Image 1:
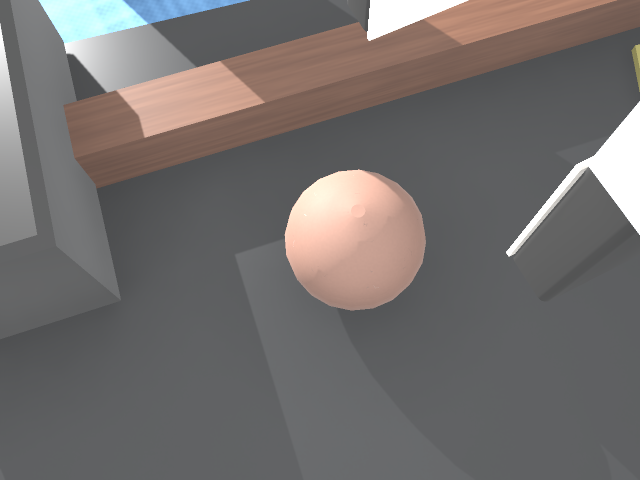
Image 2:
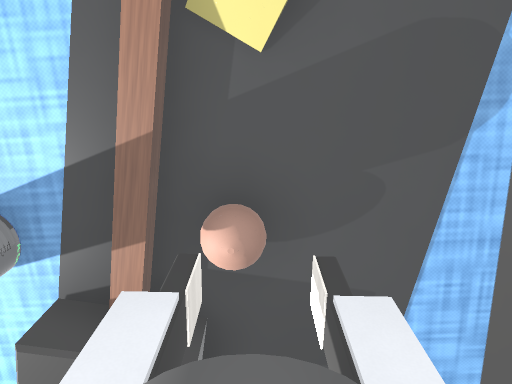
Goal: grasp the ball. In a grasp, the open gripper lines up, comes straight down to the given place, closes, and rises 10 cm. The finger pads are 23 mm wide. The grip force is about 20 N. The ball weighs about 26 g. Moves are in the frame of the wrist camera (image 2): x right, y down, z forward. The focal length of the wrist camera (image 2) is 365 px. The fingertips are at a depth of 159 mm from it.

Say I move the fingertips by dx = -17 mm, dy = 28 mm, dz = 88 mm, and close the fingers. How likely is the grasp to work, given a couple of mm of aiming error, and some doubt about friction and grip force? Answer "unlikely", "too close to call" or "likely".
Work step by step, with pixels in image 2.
Open fingertips: [196, 288] and [267, 290]
Their height above the table: 26 mm
Way in: clear.
Between the pads: nothing. They close 4 mm to the side of it.
Answer: unlikely

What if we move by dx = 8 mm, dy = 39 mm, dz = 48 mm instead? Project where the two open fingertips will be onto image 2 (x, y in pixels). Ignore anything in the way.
[228, 326] and [312, 328]

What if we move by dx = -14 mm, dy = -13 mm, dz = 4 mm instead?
[172, 245] and [279, 247]

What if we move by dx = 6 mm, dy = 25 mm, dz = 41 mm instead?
[223, 305] and [310, 307]

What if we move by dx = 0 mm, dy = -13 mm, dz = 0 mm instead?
[201, 248] and [311, 250]
